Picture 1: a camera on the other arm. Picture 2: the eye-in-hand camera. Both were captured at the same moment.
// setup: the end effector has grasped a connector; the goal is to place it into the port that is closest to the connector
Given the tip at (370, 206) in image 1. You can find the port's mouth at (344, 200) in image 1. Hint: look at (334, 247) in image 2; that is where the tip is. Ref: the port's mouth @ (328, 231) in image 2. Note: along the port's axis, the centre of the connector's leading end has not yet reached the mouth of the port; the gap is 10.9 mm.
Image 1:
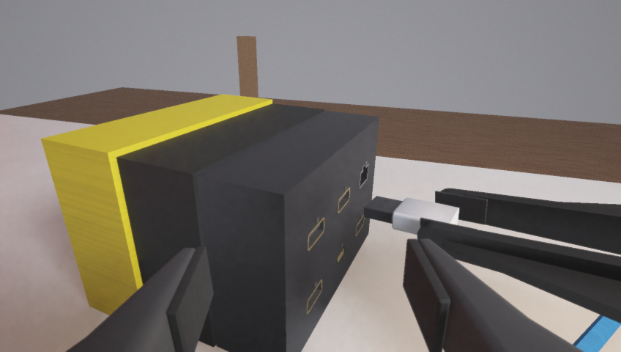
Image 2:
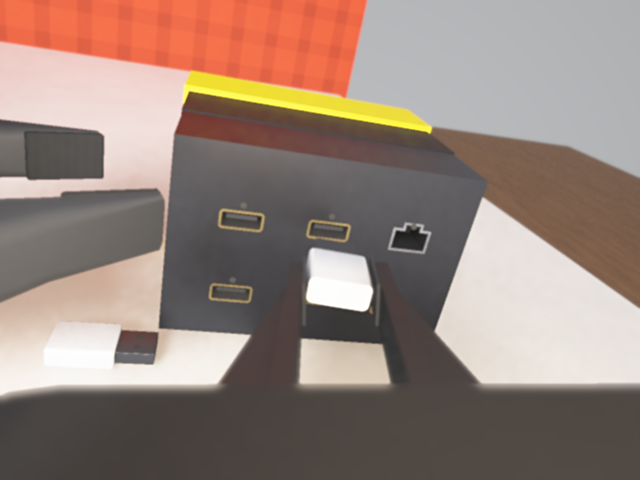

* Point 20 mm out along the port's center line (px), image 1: (393, 210)
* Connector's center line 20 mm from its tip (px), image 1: (420, 217)
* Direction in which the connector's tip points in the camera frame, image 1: [-0.84, -0.16, 0.53]
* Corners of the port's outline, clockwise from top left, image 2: (311, 221), (348, 226), (345, 240), (308, 235)
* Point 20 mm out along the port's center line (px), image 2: (339, 260)
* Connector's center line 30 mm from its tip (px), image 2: (339, 291)
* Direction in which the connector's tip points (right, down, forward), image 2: [-0.02, -0.36, 0.93]
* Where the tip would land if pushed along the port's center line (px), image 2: (328, 231)
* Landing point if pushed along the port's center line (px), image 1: (344, 200)

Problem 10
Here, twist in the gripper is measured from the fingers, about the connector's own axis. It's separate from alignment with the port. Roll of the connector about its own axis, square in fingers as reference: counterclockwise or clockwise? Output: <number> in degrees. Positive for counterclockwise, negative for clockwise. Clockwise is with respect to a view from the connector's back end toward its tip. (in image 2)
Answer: -11

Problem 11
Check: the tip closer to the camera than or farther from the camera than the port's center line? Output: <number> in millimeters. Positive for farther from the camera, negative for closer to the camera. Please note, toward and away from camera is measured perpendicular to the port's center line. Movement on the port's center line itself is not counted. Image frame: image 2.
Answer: 0.2

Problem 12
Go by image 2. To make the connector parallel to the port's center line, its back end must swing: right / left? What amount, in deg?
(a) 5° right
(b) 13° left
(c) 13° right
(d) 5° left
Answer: a

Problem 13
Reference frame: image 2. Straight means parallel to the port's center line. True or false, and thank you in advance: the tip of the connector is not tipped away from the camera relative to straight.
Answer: False

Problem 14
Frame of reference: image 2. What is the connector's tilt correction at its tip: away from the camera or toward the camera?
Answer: The tip needs 8° toward the camera.
